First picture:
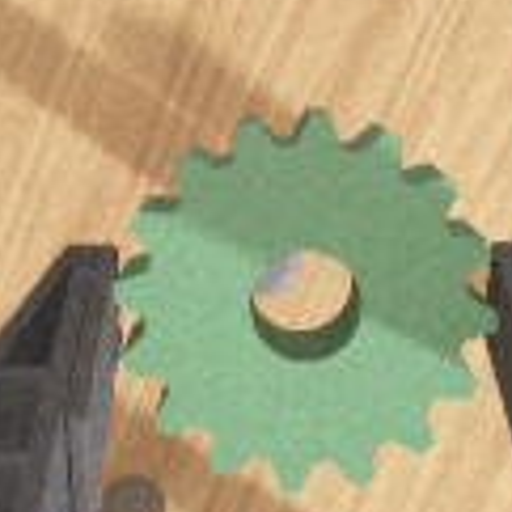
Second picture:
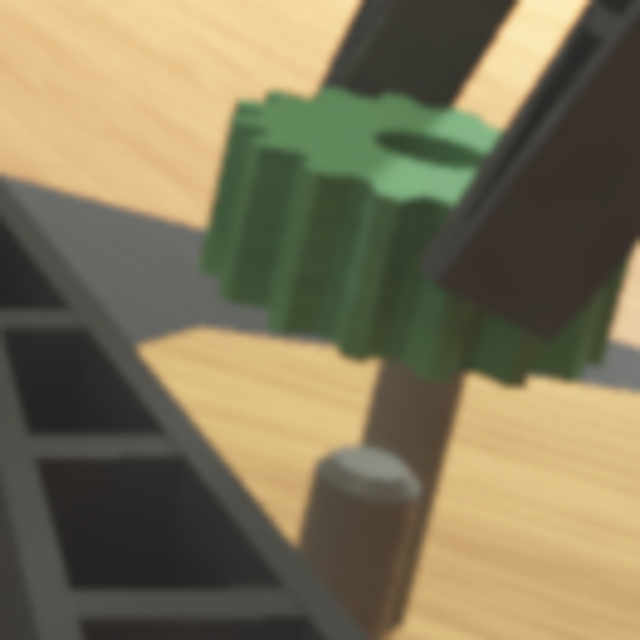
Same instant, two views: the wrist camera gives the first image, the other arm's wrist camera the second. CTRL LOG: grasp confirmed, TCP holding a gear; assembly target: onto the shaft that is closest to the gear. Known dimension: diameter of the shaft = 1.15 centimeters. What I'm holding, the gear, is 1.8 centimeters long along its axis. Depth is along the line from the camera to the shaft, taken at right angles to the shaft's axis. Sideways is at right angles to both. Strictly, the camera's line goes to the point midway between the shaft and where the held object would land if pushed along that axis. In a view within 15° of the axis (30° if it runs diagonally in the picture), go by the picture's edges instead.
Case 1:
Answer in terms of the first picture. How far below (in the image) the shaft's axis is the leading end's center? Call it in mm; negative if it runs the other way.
+0.1
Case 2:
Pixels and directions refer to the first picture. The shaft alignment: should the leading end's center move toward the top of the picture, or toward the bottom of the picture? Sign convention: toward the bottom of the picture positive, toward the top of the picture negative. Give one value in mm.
-0.1
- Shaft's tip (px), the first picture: (262, 258)
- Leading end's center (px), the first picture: (300, 280)
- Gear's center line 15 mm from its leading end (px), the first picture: (304, 302)
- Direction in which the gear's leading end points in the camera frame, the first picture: [-0.01, -0.13, 0.99]
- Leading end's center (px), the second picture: (395, 302)
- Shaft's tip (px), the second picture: (370, 462)
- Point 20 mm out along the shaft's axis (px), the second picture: (411, 295)
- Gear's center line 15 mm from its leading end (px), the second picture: (427, 174)
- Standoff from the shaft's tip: 17.4 mm
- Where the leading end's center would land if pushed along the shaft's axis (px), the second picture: (361, 444)
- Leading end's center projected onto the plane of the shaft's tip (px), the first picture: (295, 259)
